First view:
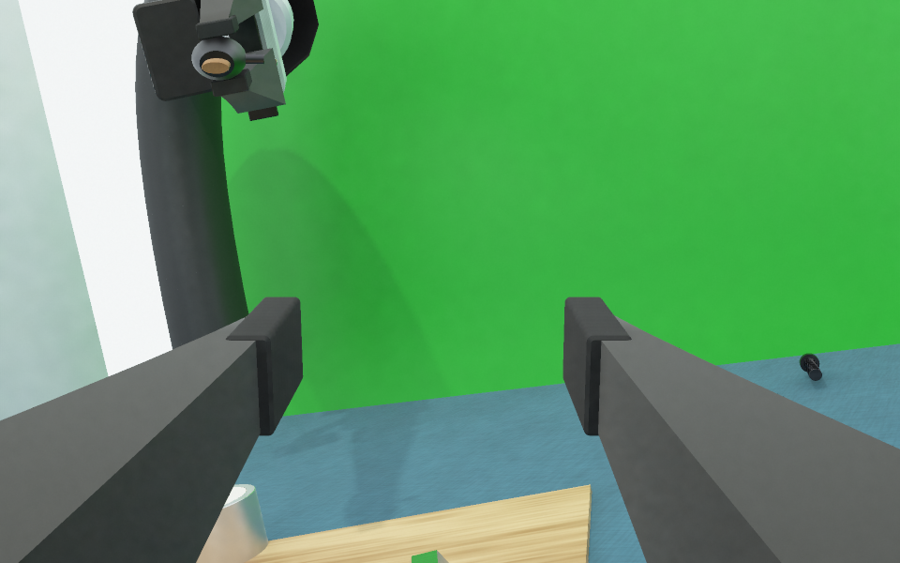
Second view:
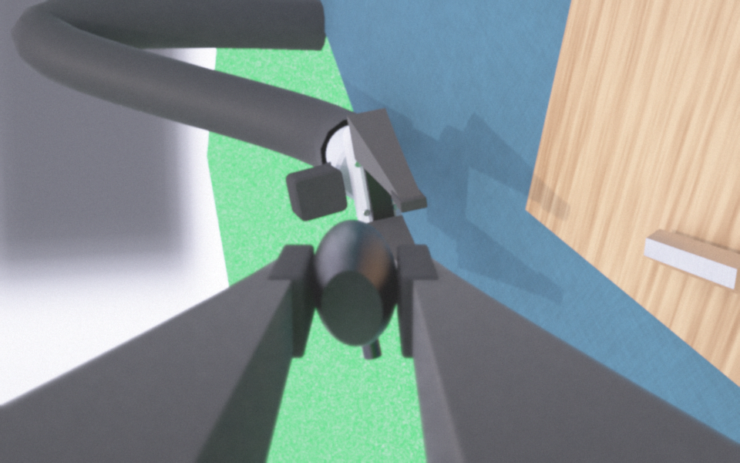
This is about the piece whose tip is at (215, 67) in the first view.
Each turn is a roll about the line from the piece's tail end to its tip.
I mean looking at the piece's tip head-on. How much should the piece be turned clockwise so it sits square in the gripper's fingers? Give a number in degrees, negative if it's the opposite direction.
-11
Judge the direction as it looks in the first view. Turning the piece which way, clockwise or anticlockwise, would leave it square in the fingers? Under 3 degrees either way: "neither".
Anticlockwise
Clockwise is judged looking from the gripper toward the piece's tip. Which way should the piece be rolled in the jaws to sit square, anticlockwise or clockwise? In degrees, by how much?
Clockwise, 11 degrees
